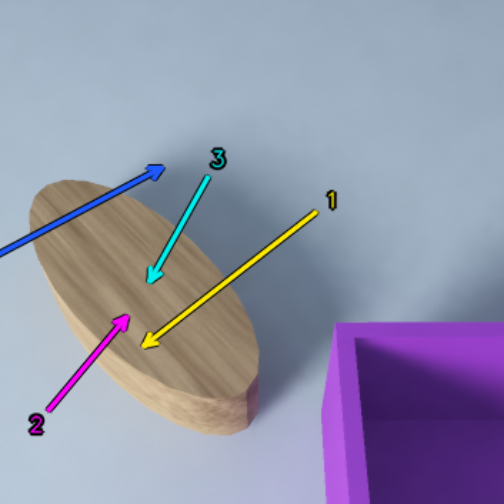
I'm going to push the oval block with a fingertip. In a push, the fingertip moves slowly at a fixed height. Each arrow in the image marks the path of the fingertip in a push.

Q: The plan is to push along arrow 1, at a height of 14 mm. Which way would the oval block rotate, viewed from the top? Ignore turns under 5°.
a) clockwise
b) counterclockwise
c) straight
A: a
